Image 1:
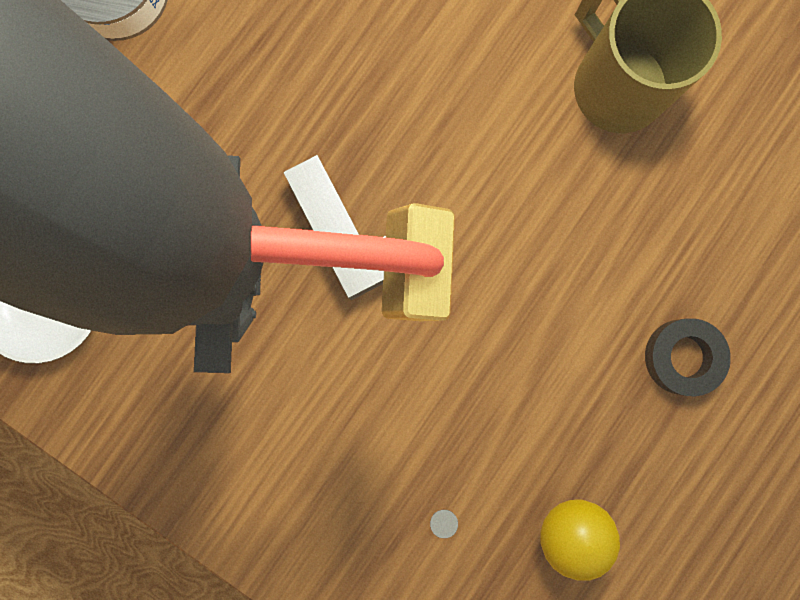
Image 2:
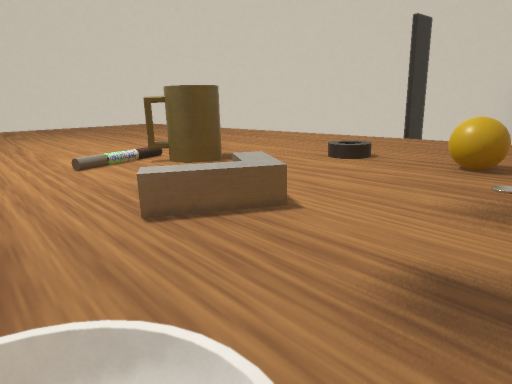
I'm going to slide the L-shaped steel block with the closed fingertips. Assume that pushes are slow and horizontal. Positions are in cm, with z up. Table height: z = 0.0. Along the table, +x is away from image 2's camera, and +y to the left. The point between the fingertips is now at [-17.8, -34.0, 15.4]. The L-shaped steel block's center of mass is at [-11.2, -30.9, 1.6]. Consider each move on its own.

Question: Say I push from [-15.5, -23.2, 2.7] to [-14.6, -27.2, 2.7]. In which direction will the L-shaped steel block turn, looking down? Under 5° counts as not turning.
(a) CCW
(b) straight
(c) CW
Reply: a

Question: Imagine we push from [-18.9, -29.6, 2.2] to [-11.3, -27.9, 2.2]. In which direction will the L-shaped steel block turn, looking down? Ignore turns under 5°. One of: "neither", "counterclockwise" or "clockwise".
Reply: clockwise
